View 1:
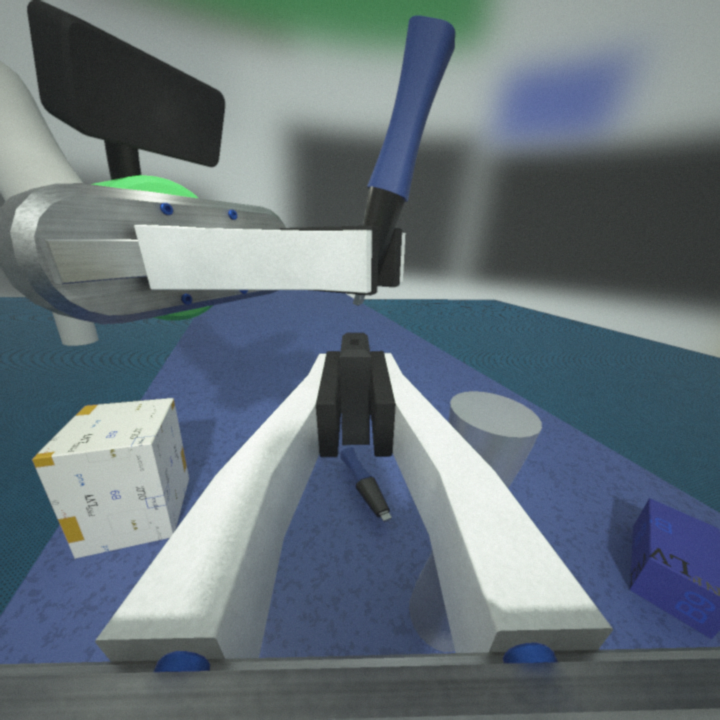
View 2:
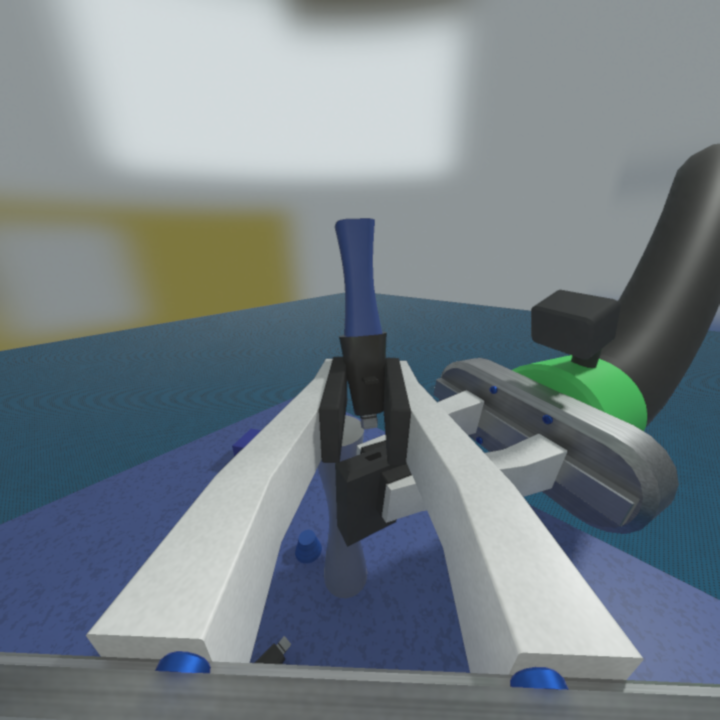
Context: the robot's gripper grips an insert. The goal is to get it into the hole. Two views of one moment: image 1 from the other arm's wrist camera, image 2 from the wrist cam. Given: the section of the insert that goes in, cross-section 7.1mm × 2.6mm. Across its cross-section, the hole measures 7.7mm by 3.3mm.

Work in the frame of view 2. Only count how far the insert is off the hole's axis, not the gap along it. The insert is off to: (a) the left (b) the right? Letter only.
a

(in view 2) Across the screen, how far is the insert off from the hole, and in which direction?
2 mm to the left

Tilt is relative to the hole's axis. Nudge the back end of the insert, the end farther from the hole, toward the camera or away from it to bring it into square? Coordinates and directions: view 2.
Toward the camera

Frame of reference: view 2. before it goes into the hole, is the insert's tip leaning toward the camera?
yes

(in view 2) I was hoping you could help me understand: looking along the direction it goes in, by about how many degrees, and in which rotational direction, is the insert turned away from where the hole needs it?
17° clockwise

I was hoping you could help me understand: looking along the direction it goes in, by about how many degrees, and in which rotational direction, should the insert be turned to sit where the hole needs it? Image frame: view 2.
17° counterclockwise

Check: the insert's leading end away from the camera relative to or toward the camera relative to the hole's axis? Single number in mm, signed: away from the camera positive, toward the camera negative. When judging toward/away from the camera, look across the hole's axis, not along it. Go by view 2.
0

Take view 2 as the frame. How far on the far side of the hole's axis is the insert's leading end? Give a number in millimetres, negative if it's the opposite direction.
0
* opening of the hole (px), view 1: (354, 341)
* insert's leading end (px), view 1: (357, 303)
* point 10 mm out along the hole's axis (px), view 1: (354, 317)
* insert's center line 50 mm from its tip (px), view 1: (399, 153)
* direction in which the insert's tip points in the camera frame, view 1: [-0.27, 0.88, 0.39]
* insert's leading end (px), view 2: (369, 427)
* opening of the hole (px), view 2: (373, 456)
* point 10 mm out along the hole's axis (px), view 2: (374, 438)
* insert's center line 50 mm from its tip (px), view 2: (360, 303)
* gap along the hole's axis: 15 mm
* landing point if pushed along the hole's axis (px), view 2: (369, 455)
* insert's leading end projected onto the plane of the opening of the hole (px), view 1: (357, 340)

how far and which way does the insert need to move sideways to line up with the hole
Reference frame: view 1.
1 mm left

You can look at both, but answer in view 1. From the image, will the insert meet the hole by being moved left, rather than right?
Yes

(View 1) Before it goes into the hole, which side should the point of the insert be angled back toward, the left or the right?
It should be angled back toward the right.
